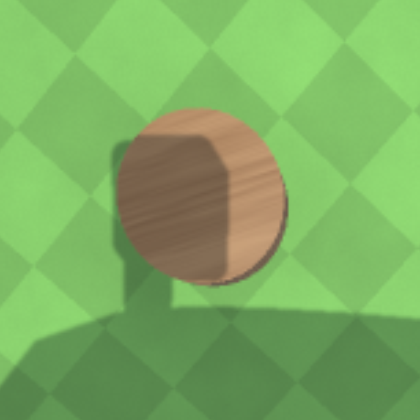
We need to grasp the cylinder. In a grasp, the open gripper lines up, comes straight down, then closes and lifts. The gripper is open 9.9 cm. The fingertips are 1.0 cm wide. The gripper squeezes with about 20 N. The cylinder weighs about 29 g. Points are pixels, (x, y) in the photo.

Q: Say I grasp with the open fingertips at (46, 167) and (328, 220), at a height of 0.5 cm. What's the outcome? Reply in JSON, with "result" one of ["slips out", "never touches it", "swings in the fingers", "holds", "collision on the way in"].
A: {"result": "holds"}
